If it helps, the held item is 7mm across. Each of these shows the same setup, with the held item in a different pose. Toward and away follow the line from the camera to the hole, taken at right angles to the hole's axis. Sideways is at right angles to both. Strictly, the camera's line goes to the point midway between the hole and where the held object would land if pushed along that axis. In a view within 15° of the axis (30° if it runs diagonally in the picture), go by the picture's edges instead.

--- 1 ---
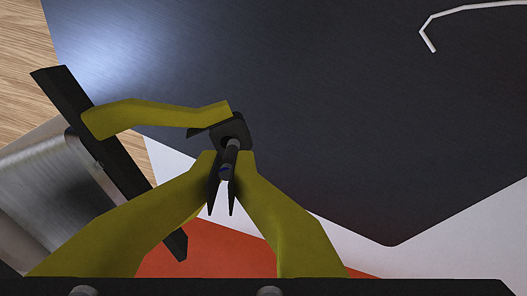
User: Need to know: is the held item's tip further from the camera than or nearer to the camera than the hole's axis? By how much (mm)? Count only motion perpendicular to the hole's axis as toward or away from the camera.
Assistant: Further, 1 mm
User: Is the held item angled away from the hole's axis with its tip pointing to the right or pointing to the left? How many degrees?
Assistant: Right, 8°
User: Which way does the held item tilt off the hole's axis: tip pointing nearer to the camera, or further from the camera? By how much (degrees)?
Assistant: 0°
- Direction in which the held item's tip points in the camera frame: [-0.01, -0.43, 0.90]
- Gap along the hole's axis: 1 mm

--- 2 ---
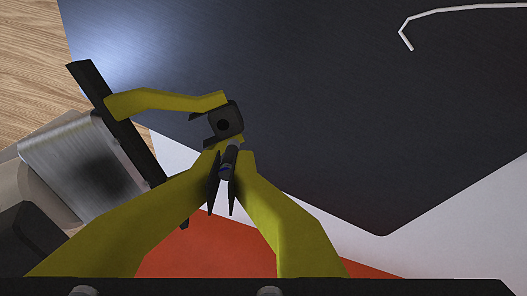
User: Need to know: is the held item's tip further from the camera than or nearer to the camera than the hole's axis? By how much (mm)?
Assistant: Further, 1 mm
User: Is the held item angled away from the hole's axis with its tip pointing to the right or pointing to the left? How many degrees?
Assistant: Right, 7°
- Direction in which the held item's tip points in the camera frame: [-0.01, -0.43, 0.90]
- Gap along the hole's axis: 30 mm

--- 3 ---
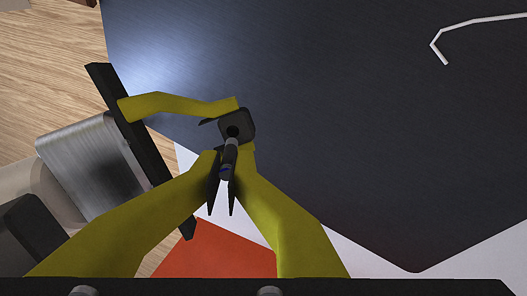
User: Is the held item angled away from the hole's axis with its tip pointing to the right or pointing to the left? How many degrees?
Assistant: Left, 4°
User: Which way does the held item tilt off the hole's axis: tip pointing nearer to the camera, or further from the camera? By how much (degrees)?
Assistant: Nearer, 6°
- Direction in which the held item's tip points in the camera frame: [-0.04, -0.45, 0.89]
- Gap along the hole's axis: 22 mm

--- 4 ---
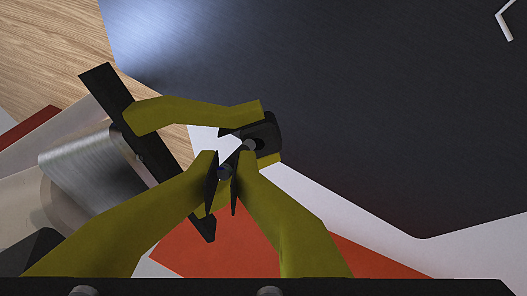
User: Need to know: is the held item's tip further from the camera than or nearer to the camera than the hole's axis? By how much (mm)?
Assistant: 0 mm
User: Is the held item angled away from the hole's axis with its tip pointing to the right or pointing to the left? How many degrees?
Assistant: Right, 20°
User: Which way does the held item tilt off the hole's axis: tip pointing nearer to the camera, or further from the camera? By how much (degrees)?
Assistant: Further, 5°
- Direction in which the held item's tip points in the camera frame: [0.33, -0.42, 0.84]
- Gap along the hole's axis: 1 mm

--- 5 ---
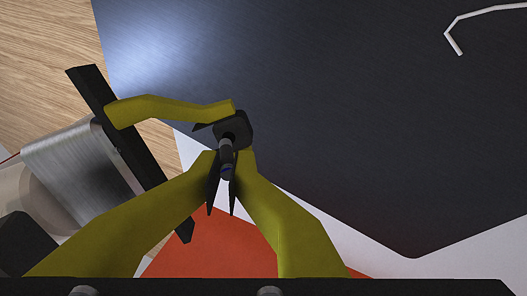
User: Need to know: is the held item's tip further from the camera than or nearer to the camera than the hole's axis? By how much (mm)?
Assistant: Nearer, 1 mm
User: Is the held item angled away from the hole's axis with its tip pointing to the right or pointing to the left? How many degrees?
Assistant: Left, 9°
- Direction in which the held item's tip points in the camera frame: [-0.18, -0.44, 0.88]
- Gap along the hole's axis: 12 mm

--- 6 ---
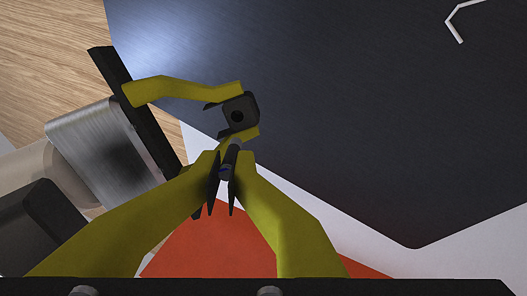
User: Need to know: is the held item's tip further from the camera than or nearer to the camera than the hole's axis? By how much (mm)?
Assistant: Further, 6 mm
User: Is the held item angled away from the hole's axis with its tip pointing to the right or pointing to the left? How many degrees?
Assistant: Right, 1°
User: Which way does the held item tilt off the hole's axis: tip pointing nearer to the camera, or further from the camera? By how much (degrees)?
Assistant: Nearer, 2°
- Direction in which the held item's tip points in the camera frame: [0.04, -0.46, 0.89]
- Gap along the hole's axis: 26 mm
